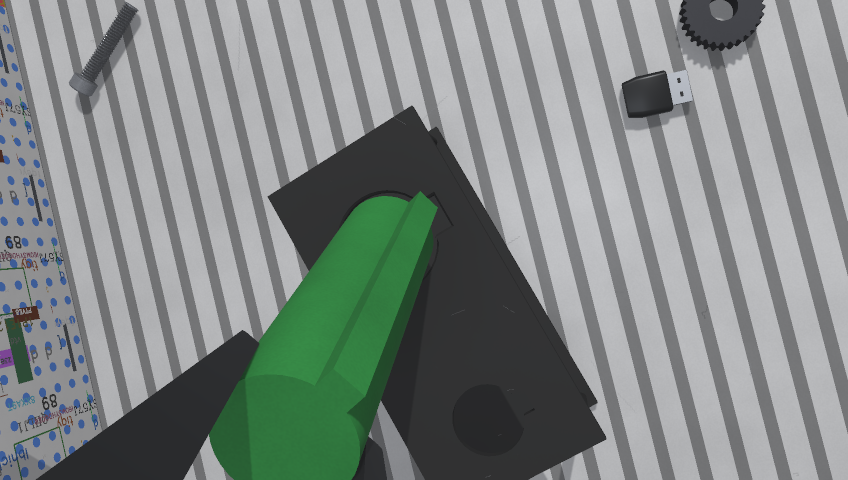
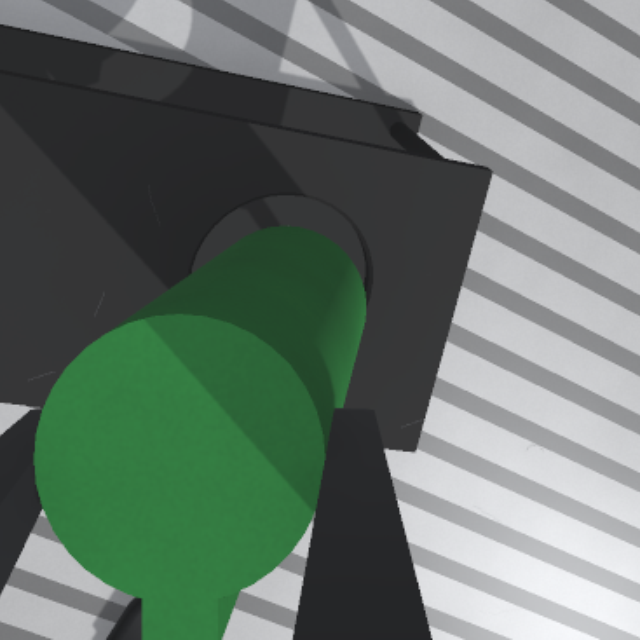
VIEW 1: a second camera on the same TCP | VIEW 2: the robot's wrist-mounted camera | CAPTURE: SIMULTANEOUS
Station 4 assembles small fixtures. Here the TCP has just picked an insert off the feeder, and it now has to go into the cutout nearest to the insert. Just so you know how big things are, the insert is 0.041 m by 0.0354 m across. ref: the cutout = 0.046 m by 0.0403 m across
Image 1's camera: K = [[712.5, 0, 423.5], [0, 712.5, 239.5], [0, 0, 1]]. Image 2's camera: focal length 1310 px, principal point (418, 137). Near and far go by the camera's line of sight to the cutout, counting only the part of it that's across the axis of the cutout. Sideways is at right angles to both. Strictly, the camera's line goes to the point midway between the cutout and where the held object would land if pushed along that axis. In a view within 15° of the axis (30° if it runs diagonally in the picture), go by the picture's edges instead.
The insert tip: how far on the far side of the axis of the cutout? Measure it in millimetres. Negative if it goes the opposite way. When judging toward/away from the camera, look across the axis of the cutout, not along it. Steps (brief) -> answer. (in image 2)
Image 2: tip at (285, 306), cutout at (281, 283)
Image 1: tip at (388, 239), cutout at (387, 242)
Let g be the gap along the axis, d the offset away from image 2's camera, and s the offset to the right in image 2
s ≈ -1.7 mm
In image 2 it looks 4.9 mm out along the axis: 0.38 g + 0.92 d + 0.01 s = 4.9
In image 1 it looks -0.6 mm out along the axis: 0.23 g - 0.41 d + 0.88 s = -0.6
Solving: g = 7.7 mm, d = 2.2 mm
Answer: 2.2
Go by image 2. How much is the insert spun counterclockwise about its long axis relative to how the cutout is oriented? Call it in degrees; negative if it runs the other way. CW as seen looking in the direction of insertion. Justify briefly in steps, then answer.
Across its tip, its midline runs from (204, 306) to (365, 306)
Matched to the cutout, that would run from (206, 288) to (363, 325)
So it's rolled about 13° counterclockwise
Answer: 13
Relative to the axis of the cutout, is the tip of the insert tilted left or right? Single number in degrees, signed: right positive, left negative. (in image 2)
9
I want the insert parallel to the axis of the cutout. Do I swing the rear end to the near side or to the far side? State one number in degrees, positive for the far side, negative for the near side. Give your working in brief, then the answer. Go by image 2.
Tip at (285, 306)
50 mm back along its center line: (256, 347)
If it were straight, that would be at (334, 405)
The difference has a component of 79.3 px to the near side
At about 4.99 px/mm, that's 79.3 / 4.99 = 15.9 mm
Its rear end leans asin(15.9 / 50) = 19° that way, so its tip points to the far side
Answer: 19
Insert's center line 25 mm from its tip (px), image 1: (375, 264)
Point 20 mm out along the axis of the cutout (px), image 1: (374, 243)
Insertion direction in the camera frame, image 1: [0.18, -0.01, 0.98]
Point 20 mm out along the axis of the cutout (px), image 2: (298, 315)
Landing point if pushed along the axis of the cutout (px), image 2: (279, 294)
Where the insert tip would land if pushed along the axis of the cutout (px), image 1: (392, 239)
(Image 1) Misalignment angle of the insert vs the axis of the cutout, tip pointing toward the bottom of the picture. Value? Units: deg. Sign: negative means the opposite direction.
-21
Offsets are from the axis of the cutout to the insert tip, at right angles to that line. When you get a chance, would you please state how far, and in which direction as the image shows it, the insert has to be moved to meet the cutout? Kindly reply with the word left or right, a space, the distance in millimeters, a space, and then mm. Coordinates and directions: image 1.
left 2.3 mm
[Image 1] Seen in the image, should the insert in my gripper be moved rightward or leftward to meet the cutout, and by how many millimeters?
Leftward, 2.3 mm
